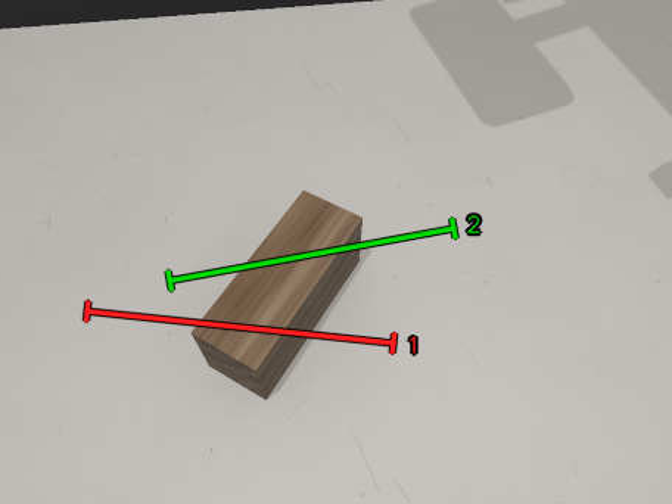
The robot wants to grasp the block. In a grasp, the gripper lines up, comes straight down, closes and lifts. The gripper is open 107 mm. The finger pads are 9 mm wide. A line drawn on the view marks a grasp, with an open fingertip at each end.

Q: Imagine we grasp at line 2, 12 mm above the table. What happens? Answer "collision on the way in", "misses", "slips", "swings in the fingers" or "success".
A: success
